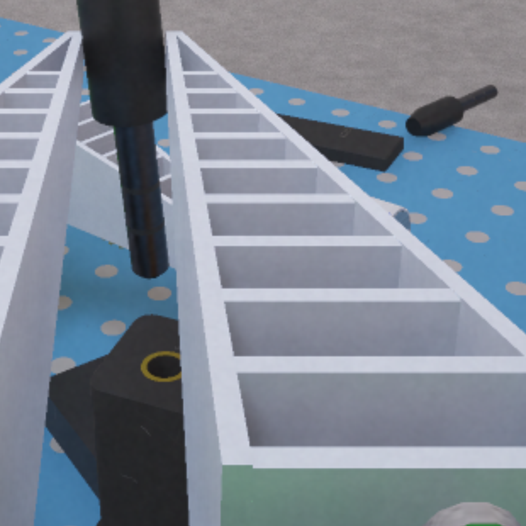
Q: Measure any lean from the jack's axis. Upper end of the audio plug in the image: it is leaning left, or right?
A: left
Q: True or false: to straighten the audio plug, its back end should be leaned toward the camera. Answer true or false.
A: false
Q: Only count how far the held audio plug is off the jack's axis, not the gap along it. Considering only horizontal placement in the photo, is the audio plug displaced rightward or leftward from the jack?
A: It's displaced leftward.
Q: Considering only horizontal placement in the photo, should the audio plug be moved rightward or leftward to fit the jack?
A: It should be moved rightward.
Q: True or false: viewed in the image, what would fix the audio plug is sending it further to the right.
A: True
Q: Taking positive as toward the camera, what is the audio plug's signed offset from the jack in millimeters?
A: +6 mm
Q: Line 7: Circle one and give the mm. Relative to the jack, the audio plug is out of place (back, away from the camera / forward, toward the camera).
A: Forward, toward the camera, 6 mm
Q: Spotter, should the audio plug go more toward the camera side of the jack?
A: No
